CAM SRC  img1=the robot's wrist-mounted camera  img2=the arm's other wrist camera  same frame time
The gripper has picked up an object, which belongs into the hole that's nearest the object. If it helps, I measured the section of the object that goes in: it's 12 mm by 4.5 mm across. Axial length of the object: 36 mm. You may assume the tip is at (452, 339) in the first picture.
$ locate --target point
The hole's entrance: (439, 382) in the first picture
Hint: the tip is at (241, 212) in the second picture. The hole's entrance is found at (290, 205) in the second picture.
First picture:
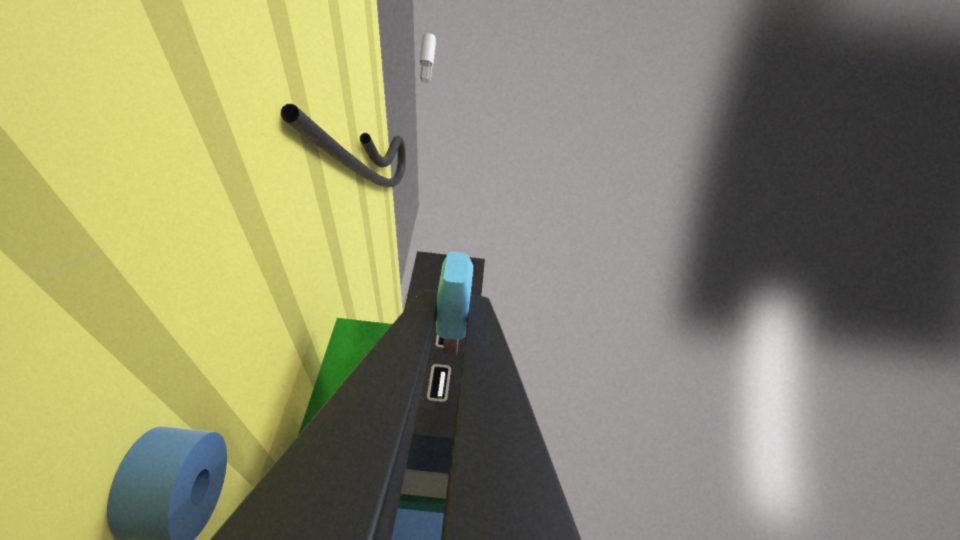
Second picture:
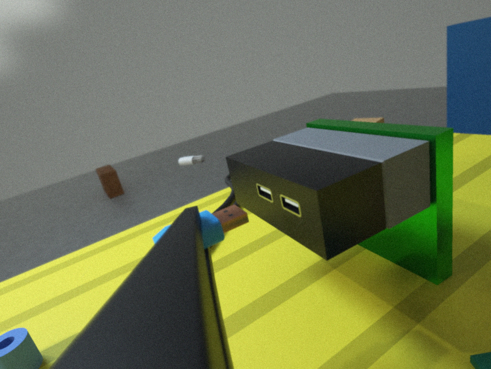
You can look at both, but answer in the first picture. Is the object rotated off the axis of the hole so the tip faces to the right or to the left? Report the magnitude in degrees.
0°

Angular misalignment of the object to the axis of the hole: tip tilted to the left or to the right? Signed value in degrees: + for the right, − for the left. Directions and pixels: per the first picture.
0

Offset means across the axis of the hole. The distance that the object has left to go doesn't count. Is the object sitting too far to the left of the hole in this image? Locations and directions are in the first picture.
No

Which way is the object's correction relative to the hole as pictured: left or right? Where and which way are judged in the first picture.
Left

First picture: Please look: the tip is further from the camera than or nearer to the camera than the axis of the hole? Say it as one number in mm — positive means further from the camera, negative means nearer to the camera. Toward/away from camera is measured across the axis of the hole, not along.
5

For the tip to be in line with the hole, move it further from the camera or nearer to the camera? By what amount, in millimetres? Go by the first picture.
5 mm nearer
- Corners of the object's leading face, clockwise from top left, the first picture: (447, 324), (460, 325), (456, 355), (443, 354)
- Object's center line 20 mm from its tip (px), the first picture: (454, 302)
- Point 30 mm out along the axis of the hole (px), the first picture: (441, 334)
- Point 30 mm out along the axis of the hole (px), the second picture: (227, 233)
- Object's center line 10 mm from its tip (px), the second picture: (220, 222)
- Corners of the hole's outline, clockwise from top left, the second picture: (281, 195), (298, 203), (300, 215), (283, 206)
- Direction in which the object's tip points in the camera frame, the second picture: [0.87, -0.34, 0.36]
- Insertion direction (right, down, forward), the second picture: [0.87, -0.34, 0.36]
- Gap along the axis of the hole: 20 mm
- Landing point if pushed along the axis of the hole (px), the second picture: (282, 195)
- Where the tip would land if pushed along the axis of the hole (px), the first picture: (449, 371)

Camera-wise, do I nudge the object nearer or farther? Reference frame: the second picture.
nearer
